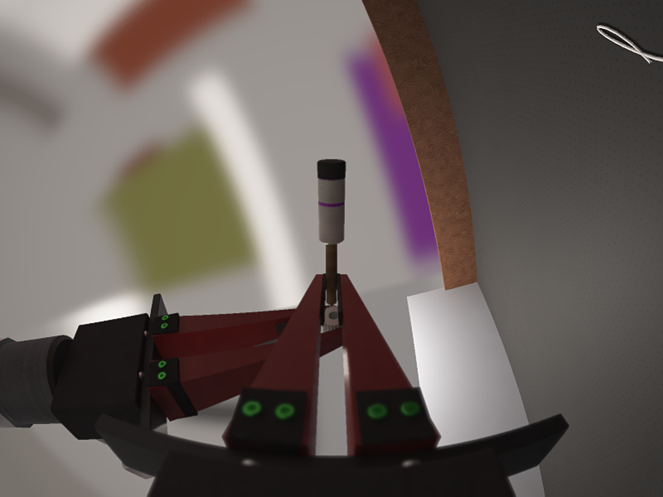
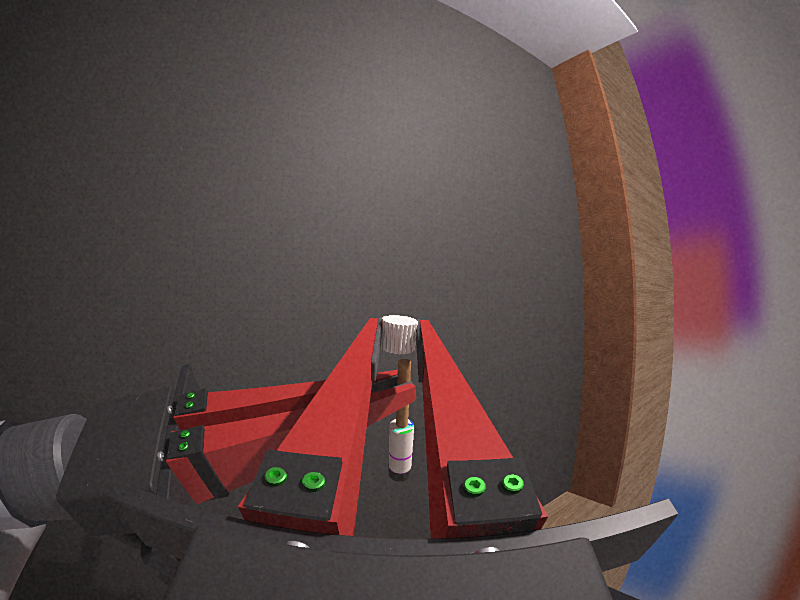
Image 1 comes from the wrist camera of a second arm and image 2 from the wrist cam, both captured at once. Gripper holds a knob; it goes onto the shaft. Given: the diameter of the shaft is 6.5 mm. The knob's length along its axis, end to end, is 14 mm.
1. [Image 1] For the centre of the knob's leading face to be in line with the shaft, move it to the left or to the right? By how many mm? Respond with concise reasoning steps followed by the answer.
Leading end at [333, 315], shaft at [331, 302]
Gap along the axis ≈ 7.3 mm
Pushed straight on, it lands at [334, 305]
Its miss has a component of 2.5 px to the right
Scale that way ≈ 1.67 px/mm
Offset = 2.5 / 1.67 = 1.5 mm
Answer: left, 1.5 mm
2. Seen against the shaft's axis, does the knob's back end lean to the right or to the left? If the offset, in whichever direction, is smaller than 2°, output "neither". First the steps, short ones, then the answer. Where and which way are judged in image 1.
Leading end at [333, 315]
10 mm back along its center line: [335, 325]
If it were straight, that would be at [333, 327]
The difference has a component of 1.7 px to the right
At about 1.58 px/mm, that's 1.7 / 1.58 = 1.1 mm
Its back end leans asin(1.1 / 10) = 6° that way, so its leading end points to the left
Answer: right
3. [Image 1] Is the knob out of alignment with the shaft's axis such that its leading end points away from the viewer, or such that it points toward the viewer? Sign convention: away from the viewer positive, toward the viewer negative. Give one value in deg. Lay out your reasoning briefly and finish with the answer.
Leading end at [333, 315]
10 mm back along its center line: [335, 325]
If it were straight, that would be at [333, 327]
The difference has a component of 1.4 px away from the viewer
At about 1.03 px/mm, that's 1.4 / 1.03 = 1.4 mm
Its back end leans asin(1.4 / 10) = 8° that way, so its leading end points toward the viewer
Answer: -8
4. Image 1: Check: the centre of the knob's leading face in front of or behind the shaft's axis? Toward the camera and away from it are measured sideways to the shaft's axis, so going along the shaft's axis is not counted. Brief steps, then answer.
Image 1: leading end at [333, 315], shaft at [331, 302]
Image 2: leading end at [397, 348], shaft at [404, 361]
Let g be the gap along the axis, d the offset away from image 1's camera, and s the offset to the right in image 1
s ≈ 1.5 mm
In image 1 it looks 8.0 mm out along the axis: 0.8 g - 0.6 d = 8.0
In image 2 it looks -3.8 mm across the axis (right is positive): 0.9 d - 0.44 s = -3.8
Solving: g = 7.4 mm, d = -3.5 mm
Answer: in front
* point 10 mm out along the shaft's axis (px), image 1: [331, 315]
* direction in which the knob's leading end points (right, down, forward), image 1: [-0.11, -0.83, -0.55]
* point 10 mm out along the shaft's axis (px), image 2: [405, 343]
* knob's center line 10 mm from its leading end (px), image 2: [399, 328]
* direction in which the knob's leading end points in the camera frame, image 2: [-0.11, 0.97, 0.20]
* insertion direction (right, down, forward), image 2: [-0.03, 0.94, 0.35]
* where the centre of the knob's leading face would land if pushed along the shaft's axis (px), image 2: [396, 361]
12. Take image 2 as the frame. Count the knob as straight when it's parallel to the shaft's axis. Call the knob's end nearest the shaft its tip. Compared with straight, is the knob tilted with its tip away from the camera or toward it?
It's tilted with its tip toward the camera.
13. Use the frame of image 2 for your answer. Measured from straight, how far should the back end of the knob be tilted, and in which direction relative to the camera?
9°, toward the camera
